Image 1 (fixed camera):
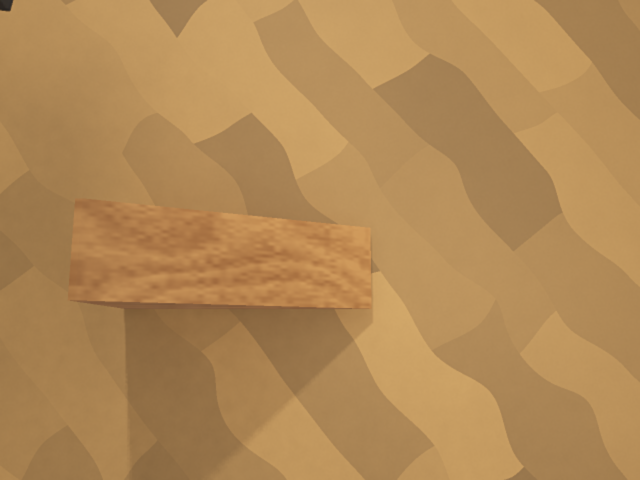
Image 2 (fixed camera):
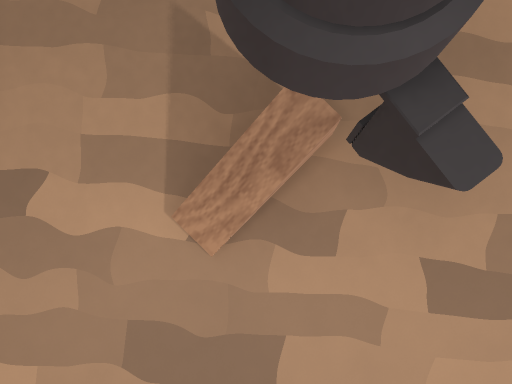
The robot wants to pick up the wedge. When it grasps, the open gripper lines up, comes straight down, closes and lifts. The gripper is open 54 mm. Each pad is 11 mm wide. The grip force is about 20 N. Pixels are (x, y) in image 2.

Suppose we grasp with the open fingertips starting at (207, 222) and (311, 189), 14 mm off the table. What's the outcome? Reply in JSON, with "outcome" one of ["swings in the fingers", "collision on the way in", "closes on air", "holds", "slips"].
{"outcome": "slips"}
